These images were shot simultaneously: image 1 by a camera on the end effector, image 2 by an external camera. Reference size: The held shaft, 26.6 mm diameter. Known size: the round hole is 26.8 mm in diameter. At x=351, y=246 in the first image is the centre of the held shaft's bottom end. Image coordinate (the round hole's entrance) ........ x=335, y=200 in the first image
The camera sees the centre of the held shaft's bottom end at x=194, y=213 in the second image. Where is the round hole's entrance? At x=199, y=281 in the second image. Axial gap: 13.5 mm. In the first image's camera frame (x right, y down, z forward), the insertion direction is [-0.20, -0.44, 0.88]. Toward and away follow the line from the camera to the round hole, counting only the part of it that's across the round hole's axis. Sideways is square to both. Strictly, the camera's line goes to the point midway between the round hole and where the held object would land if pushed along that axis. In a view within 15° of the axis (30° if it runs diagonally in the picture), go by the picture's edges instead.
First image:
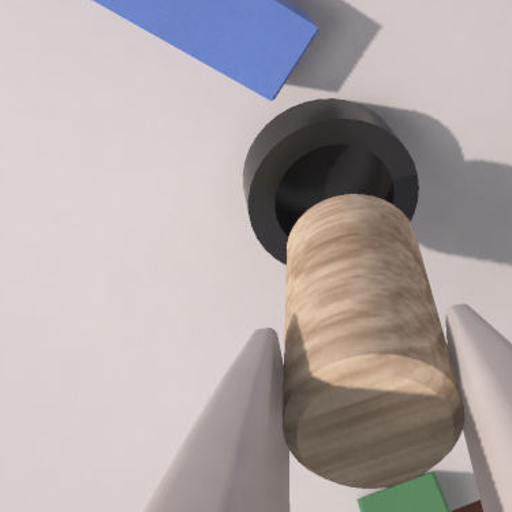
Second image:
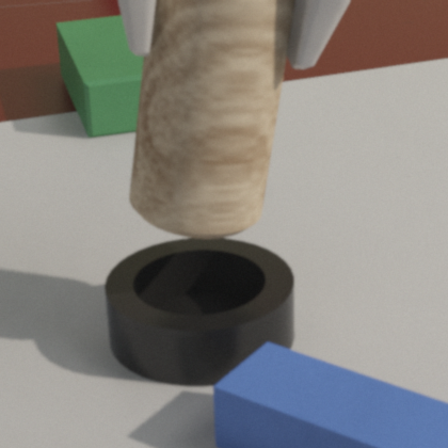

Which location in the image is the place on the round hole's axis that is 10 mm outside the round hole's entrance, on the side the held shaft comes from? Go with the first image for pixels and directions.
x=345, y=222
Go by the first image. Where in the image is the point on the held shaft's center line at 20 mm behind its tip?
x=359, y=306
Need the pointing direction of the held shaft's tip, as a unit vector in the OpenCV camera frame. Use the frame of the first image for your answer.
[-0.04, -0.47, 0.88]
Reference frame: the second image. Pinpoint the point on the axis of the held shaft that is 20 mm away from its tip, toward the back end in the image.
x=206, y=119
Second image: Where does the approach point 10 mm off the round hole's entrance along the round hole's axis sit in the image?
x=197, y=237
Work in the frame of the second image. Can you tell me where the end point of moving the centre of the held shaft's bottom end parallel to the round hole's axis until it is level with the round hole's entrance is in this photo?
x=197, y=272
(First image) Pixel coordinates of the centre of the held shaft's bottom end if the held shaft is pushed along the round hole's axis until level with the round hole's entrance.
x=337, y=214
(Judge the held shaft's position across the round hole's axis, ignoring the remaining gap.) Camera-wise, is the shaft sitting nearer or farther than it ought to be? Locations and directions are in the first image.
farther
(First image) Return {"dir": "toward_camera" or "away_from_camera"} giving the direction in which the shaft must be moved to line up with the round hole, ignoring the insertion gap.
{"dir": "toward_camera"}
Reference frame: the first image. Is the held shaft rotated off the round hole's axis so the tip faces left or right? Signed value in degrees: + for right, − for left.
9
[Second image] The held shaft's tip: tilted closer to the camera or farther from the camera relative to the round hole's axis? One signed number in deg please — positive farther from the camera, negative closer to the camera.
-1
